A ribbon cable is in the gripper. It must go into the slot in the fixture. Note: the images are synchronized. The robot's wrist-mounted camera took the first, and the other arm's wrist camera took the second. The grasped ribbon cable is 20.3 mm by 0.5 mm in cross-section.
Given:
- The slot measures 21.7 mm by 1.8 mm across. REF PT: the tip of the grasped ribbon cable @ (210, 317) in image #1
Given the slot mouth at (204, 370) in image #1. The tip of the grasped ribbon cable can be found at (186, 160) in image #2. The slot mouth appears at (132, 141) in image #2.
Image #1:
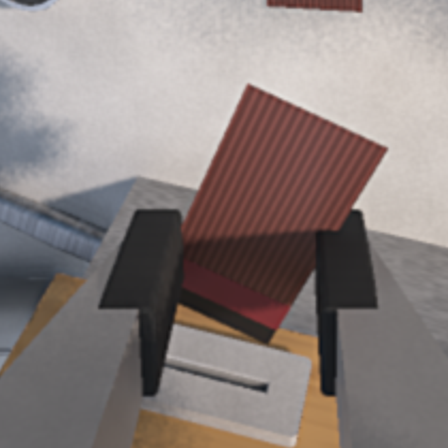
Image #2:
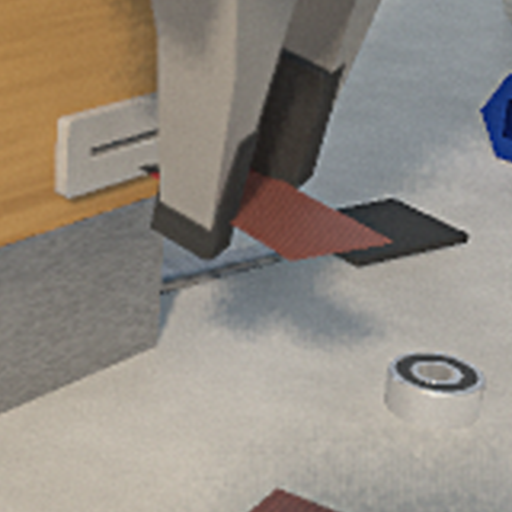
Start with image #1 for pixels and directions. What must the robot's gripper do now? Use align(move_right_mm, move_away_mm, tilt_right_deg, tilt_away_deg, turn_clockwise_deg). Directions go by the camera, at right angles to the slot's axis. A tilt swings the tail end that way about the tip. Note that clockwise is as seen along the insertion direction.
align(-0.1, 0.0, -15, 2, -1)

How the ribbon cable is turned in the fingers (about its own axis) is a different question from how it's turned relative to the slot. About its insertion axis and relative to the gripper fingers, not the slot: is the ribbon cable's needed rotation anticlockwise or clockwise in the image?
anticlockwise
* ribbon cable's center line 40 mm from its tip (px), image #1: (304, 140)
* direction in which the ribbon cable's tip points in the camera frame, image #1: [-0.37, 0.78, 0.51]
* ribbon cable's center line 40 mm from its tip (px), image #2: (324, 240)
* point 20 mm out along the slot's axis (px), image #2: (213, 169)
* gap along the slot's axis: 13.6 mm
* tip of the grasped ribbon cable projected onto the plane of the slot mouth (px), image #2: (132, 141)
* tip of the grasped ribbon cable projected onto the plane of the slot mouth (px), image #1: (205, 371)
